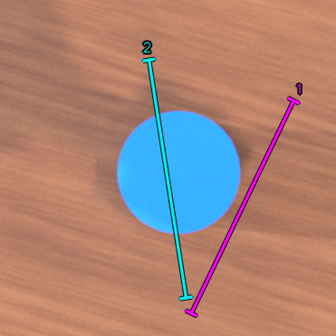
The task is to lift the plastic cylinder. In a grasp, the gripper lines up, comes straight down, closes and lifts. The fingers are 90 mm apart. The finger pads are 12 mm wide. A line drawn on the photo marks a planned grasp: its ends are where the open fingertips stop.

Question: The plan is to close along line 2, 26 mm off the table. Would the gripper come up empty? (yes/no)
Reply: no
